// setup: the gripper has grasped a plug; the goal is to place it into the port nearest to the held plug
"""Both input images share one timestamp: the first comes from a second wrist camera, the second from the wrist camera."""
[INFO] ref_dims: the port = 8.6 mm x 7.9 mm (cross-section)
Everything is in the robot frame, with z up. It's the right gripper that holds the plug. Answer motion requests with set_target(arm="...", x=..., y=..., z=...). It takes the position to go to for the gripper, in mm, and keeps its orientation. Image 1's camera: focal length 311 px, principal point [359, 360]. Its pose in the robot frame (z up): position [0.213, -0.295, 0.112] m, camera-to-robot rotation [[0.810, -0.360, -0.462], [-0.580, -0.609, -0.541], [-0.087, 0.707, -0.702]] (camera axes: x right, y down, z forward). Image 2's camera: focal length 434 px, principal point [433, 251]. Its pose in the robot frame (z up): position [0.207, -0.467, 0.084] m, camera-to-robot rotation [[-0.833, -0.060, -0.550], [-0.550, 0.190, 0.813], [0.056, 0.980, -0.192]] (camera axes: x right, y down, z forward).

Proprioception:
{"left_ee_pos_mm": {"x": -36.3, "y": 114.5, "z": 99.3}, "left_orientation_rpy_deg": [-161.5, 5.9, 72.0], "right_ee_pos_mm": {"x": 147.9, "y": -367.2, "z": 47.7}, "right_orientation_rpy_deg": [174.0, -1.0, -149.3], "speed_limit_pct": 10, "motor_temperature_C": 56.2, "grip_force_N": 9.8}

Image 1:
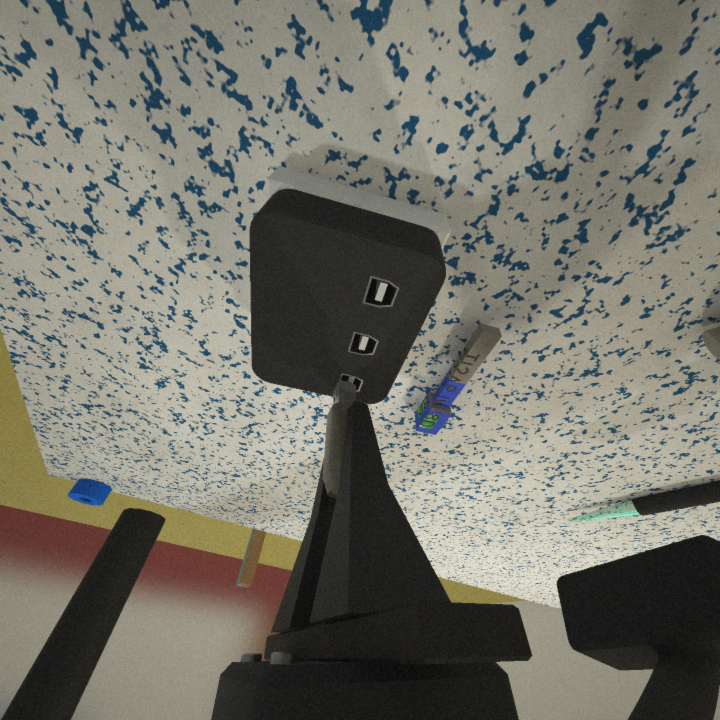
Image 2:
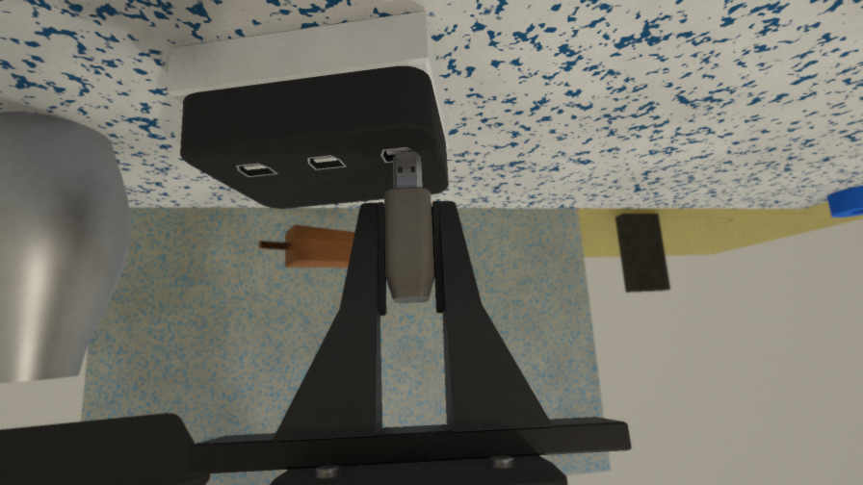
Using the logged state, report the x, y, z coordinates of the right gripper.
{"x": 147.9, "y": -367.2, "z": 47.7}
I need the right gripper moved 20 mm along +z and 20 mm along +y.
set_target(arm="right", x=147.9, y=-347.2, z=67.7)
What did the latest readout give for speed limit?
10%
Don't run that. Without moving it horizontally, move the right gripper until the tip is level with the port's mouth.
set_target(arm="right", x=147.9, y=-367.2, z=47.2)
